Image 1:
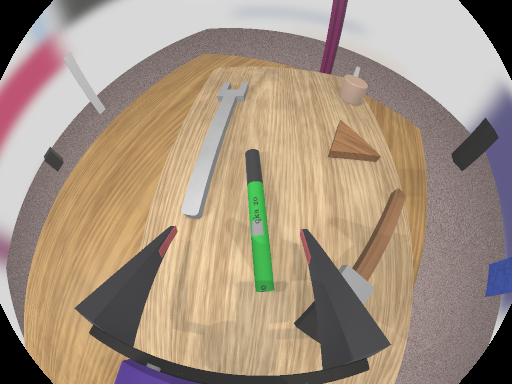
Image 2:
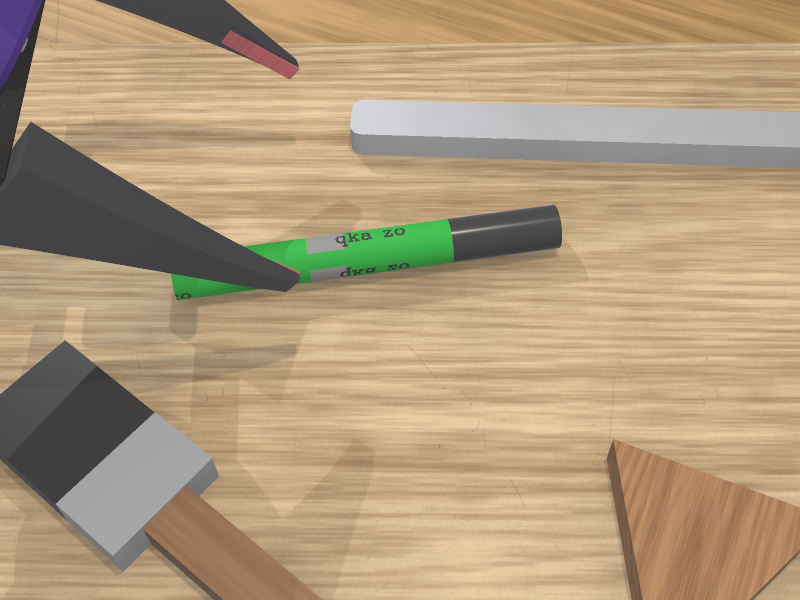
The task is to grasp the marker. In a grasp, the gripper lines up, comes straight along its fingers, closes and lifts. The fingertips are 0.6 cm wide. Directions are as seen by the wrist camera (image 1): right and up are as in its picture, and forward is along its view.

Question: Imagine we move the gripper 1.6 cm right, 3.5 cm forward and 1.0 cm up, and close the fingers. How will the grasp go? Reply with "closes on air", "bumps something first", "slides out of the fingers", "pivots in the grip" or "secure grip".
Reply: secure grip

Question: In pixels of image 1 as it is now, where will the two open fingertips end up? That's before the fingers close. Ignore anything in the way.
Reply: (207, 211) and (307, 211)
